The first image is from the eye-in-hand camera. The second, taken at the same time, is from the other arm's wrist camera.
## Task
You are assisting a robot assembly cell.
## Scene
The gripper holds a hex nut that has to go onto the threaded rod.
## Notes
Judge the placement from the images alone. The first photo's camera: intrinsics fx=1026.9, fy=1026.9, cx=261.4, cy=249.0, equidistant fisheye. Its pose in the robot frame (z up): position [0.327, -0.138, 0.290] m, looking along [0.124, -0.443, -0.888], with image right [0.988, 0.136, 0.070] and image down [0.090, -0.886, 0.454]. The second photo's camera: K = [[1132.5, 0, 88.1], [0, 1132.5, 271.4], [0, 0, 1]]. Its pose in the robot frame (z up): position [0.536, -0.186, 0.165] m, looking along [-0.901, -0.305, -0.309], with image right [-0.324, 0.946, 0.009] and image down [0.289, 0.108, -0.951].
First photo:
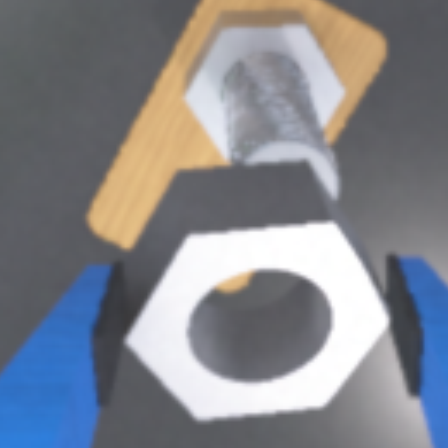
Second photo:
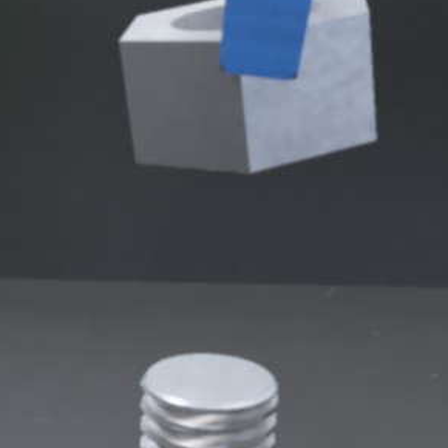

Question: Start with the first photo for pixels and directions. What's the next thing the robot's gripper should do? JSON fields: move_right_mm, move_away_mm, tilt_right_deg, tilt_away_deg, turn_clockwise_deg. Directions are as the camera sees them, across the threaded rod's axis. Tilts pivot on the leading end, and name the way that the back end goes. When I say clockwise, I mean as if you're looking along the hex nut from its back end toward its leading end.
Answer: {"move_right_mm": 10.6, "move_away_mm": 6.9, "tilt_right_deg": -4, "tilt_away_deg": -9, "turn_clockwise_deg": 0}
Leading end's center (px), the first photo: (243, 255)
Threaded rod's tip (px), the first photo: (287, 189)
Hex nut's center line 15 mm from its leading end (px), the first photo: (256, 307)
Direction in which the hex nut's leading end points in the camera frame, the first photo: [-0.16, -0.57, 0.81]
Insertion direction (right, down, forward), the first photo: [-0.07, -0.45, 0.89]
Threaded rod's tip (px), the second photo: (209, 377)
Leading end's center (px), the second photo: (256, 134)
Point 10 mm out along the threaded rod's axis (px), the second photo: (212, 323)
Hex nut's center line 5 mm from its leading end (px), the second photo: (253, 105)
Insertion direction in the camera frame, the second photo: [-0.01, 0.95, 0.31]
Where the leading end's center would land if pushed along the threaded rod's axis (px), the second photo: (243, 355)
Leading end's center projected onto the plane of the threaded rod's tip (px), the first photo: (233, 169)
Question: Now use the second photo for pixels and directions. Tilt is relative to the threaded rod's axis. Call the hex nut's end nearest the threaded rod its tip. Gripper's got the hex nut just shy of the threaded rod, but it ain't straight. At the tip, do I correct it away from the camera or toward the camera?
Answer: Toward
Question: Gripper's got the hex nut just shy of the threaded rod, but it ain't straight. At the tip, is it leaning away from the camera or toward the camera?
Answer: Away
